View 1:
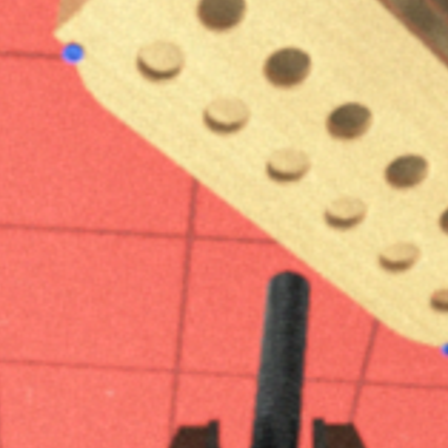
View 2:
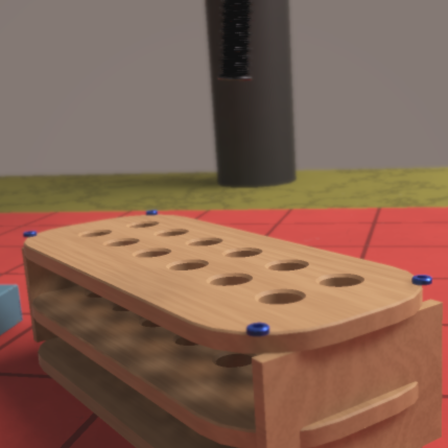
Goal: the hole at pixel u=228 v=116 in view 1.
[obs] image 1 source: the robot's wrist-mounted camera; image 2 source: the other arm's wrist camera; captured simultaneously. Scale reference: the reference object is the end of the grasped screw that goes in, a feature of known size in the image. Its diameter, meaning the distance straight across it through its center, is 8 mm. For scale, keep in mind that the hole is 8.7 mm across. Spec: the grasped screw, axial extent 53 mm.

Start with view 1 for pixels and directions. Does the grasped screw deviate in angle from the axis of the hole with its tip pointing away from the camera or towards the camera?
away
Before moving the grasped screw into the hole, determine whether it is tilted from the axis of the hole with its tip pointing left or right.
right
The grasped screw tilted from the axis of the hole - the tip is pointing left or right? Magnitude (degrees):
right, 6 degrees
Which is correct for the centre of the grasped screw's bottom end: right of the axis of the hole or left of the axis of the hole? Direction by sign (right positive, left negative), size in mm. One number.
9.9
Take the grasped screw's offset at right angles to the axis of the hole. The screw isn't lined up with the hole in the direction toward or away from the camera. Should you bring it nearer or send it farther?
Nearer
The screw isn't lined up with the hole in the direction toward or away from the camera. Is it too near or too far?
Too far
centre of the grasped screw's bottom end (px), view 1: [289, 285]
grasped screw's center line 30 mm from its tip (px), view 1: [277, 416]
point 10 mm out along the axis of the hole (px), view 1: [228, 149]
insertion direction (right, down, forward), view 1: [0.05, -0.73, 0.68]
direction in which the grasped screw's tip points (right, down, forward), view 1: [0.14, -0.70, 0.70]
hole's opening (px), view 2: [286, 265]
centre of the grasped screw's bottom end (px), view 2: [234, 79]
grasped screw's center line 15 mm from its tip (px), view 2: [236, 7]
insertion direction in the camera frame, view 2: [0.06, 0.97, 0.23]
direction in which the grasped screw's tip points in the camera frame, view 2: [-0.03, 0.96, 0.28]
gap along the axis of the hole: 41.3 mm
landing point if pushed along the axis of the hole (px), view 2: [245, 260]
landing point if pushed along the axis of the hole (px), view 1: [281, 135]
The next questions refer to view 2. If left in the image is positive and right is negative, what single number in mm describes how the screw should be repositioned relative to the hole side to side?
-9.4 mm
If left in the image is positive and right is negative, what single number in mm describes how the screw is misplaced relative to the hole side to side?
+9.4 mm
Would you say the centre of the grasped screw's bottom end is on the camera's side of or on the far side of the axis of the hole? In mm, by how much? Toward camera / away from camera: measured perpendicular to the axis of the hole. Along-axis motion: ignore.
far side, 6.0 mm
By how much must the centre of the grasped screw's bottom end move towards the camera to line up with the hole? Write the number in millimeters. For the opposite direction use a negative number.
6.0
